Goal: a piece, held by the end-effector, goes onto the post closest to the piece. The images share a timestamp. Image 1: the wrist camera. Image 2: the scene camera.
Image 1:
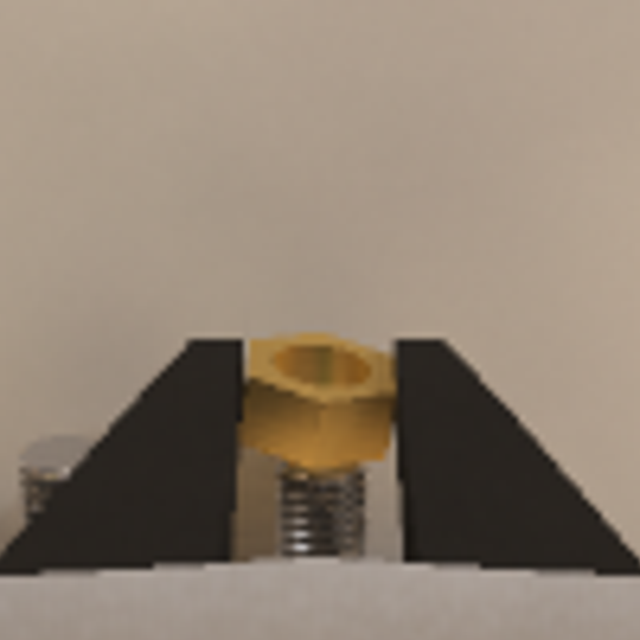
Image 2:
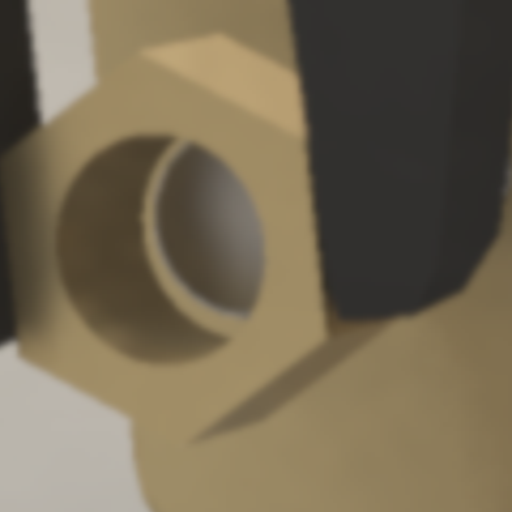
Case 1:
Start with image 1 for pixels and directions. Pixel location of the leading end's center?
[312, 435]
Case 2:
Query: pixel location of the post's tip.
[322, 457]
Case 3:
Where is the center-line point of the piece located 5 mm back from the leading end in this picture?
[322, 367]
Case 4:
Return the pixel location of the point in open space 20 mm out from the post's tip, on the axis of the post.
[322, 173]
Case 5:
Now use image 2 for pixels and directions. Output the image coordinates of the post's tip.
[245, 220]
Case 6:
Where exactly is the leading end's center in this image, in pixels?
[246, 227]
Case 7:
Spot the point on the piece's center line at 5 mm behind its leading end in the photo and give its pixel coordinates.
[161, 249]
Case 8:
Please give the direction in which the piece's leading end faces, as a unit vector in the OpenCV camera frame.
[0.30, -0.10, 0.95]
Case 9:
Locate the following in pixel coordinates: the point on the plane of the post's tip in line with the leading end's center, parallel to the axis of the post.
[266, 220]
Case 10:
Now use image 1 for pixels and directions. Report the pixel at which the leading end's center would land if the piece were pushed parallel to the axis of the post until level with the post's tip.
[312, 457]
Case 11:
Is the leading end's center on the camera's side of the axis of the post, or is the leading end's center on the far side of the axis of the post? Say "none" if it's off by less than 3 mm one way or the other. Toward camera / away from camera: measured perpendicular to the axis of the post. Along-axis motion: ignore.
none
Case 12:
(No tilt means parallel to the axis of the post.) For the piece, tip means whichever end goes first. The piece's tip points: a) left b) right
a
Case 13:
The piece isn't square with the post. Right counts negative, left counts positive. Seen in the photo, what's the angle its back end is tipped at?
-7°
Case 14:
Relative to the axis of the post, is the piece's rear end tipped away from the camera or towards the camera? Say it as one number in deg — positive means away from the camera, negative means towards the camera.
0
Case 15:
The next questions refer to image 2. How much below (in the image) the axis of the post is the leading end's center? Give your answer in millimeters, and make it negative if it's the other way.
0.2
